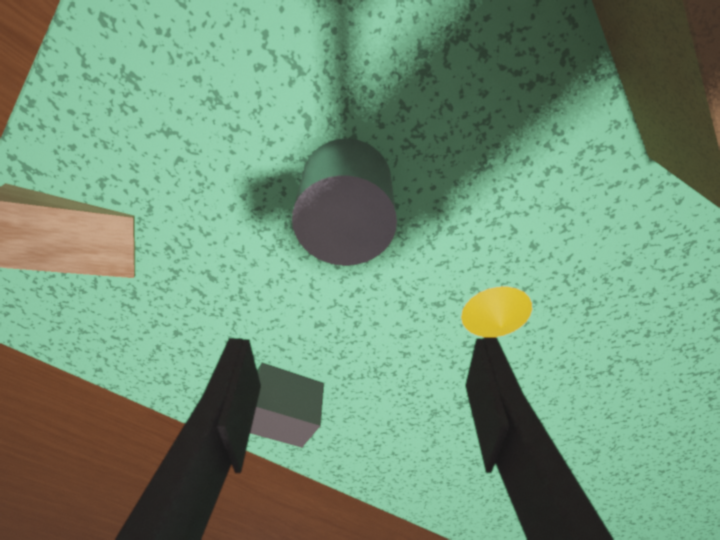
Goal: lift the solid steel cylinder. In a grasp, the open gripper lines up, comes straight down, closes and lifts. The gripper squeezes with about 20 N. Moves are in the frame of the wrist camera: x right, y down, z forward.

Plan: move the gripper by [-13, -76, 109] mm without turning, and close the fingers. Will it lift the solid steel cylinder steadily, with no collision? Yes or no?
Yes

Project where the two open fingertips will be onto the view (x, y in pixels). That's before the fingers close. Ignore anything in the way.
[280, 190] and [398, 189]

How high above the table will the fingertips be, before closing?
17 mm
